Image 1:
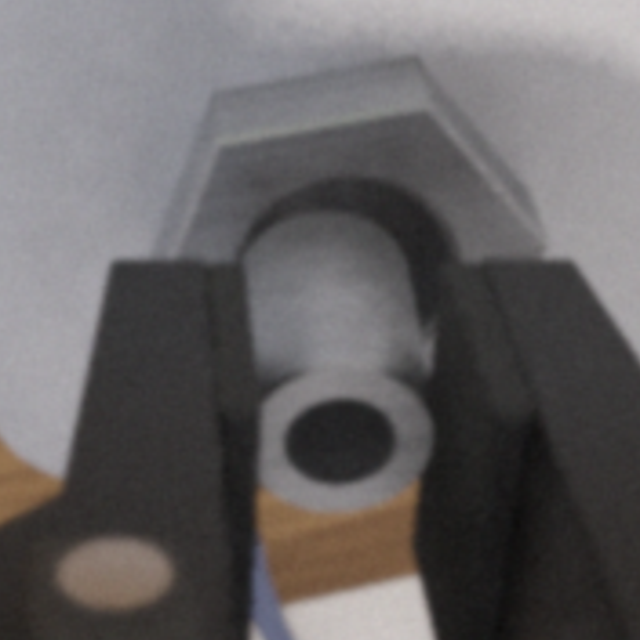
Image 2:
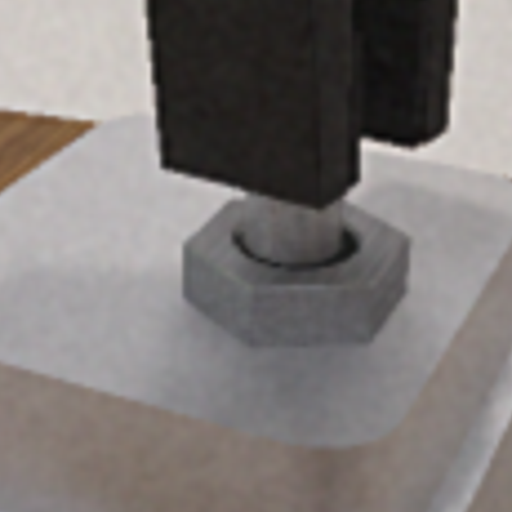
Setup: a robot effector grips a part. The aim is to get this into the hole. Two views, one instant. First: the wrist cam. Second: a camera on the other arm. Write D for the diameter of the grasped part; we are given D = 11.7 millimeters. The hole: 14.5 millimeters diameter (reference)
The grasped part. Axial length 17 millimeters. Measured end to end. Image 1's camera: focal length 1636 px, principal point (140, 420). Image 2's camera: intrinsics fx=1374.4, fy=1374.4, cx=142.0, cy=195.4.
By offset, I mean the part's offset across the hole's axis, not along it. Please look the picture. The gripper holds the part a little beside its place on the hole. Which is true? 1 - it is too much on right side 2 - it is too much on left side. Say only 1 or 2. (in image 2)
2
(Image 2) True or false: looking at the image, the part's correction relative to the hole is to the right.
True
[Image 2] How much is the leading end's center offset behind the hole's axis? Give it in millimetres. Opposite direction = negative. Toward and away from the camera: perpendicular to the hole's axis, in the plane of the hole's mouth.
-1.5
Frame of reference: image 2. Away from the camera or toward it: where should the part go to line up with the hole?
Away from it
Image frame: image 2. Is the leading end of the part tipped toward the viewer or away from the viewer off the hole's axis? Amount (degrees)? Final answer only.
2 degrees away
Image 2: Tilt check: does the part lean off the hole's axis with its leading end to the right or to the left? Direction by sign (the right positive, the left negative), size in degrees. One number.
-2
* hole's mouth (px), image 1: (346, 279)
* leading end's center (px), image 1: (322, 285)
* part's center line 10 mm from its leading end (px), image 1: (331, 371)
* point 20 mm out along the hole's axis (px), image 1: (377, 451)
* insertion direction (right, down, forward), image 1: [0.01, -0.57, 0.82]
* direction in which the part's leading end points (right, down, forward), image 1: [0.03, -0.61, 0.79]
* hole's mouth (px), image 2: (297, 237)
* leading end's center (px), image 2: (291, 240)
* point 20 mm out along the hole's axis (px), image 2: (303, 81)
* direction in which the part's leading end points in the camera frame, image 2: [-0.02, 0.88, 0.47]
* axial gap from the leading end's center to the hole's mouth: 0.5 mm
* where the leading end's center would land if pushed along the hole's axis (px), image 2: (290, 243)
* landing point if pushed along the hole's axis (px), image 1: (321, 282)
